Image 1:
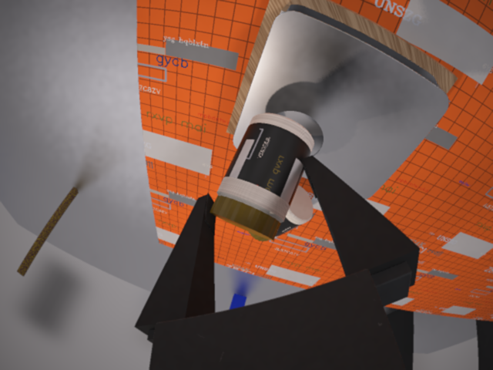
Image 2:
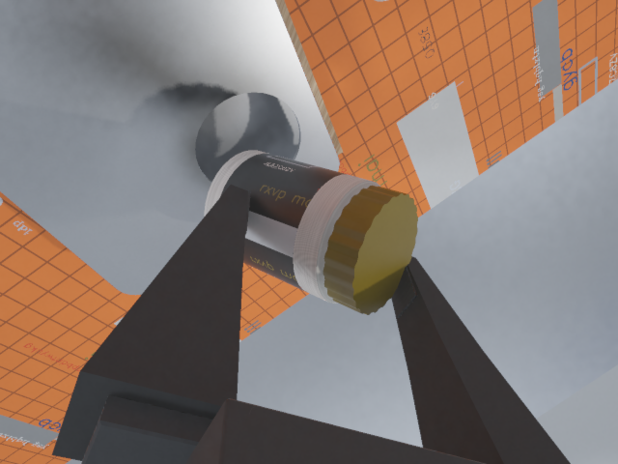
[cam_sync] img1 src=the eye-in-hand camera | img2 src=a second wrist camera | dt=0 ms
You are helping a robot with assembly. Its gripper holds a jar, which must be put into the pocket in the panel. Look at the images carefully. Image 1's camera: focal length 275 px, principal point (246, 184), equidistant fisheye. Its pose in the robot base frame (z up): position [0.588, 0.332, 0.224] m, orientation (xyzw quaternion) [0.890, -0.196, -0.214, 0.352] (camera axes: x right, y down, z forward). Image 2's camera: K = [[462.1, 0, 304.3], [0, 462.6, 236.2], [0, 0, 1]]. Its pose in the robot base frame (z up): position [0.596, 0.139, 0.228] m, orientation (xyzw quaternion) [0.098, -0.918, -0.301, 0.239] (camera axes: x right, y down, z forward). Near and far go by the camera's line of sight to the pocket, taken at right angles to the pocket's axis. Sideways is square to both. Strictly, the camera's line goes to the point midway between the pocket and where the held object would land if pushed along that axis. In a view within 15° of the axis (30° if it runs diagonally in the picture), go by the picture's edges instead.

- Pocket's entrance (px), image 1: (292, 137)
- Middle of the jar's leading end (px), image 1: (283, 131)
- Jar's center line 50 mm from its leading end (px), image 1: (255, 194)
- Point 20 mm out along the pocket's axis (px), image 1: (289, 153)
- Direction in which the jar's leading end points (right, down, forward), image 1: [0.40, -0.89, 0.20]
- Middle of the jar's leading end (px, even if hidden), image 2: (243, 202)
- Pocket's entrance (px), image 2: (250, 145)
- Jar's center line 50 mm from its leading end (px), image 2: (334, 235)
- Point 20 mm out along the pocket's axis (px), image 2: (264, 167)
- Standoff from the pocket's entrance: 0.0190 m
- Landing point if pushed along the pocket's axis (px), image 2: (231, 181)
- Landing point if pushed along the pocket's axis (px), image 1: (286, 117)
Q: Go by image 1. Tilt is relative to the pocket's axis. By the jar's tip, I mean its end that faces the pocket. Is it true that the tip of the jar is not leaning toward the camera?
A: No
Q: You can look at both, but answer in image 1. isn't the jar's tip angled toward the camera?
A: yes
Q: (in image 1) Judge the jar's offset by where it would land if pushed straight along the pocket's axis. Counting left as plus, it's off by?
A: 8.1 mm
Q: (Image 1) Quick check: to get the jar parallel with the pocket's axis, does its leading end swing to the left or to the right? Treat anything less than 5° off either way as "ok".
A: Left
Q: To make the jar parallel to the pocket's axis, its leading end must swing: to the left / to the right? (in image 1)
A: Left
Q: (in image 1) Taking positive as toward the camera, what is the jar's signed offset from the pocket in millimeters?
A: +17.9 mm
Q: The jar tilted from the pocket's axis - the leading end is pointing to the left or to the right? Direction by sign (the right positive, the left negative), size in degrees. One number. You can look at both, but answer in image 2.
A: -30.2
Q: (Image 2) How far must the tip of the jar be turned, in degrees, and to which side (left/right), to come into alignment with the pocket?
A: 30.2 degrees, right
